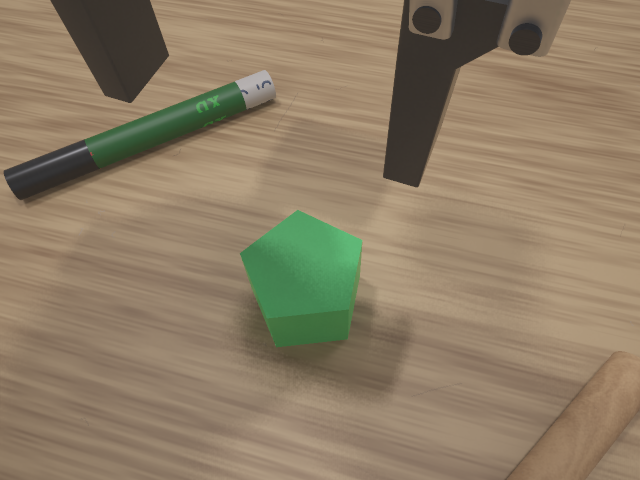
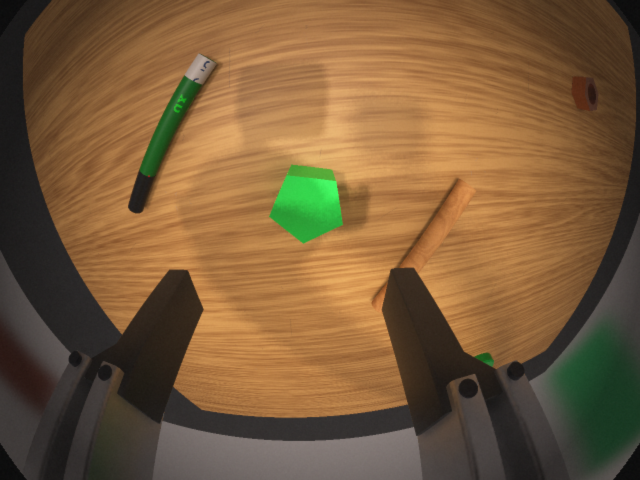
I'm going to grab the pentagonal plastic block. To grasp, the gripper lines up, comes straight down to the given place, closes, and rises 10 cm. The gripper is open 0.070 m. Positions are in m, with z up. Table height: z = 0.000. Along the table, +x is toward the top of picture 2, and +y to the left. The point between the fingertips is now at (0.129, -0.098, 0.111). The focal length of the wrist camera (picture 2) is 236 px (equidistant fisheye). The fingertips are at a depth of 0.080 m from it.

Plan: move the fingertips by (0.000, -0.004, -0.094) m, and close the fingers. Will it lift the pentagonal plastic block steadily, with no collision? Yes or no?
Yes

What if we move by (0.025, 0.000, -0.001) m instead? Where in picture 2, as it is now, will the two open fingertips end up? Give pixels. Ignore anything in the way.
(177, 230) and (397, 226)

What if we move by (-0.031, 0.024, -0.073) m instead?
(218, 253) and (316, 252)

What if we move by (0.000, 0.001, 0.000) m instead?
(195, 291) and (384, 291)

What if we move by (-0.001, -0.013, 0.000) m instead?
(228, 294) and (418, 290)

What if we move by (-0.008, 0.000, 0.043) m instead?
(164, 404) and (411, 414)

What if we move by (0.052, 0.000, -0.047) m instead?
(216, 133) and (369, 127)

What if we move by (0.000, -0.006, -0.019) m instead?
(223, 263) and (387, 260)

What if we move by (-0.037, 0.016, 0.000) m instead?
(193, 344) and (336, 351)
